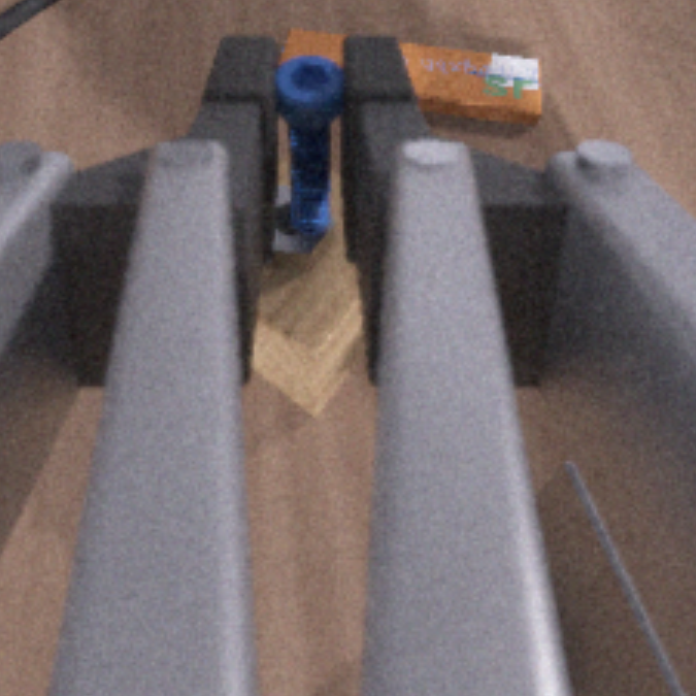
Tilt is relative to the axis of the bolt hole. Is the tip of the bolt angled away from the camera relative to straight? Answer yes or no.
no
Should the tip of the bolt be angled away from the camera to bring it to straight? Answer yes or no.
yes
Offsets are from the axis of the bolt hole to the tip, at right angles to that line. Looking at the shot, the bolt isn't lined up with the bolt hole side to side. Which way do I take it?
Left
